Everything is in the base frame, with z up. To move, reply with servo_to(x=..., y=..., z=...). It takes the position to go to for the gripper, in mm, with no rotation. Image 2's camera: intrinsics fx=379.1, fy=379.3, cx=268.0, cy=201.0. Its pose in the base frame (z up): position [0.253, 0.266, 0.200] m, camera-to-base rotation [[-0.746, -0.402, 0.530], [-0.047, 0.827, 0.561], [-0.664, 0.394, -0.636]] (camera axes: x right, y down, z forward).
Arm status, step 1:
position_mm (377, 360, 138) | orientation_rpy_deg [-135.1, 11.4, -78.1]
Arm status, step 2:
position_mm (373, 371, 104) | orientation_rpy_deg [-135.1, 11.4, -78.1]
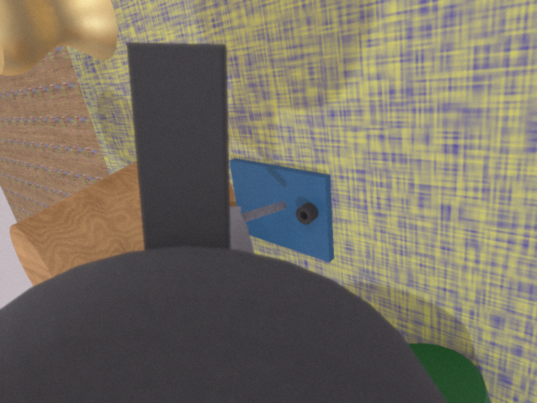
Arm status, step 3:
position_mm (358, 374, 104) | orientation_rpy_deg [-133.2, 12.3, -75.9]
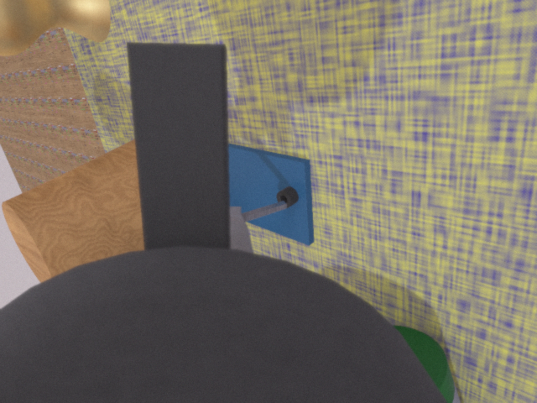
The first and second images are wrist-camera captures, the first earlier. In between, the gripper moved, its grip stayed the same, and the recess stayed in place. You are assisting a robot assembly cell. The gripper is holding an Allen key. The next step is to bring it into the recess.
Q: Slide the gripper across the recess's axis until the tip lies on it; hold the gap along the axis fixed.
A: servo_to(x=364, y=376, z=104)
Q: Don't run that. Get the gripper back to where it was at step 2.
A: servo_to(x=373, y=371, z=104)
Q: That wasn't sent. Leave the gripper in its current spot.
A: servo_to(x=358, y=374, z=104)
